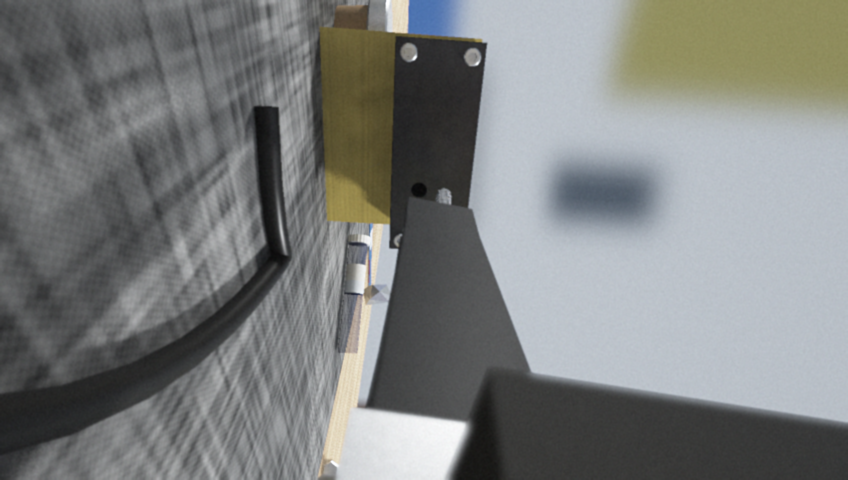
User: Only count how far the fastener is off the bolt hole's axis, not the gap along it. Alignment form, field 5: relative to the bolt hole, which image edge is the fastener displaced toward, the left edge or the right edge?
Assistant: Right edge
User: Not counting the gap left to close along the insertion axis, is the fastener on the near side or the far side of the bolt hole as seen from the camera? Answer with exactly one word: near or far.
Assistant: near
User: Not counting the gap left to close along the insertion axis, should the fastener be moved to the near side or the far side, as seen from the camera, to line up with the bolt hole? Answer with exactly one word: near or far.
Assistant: far
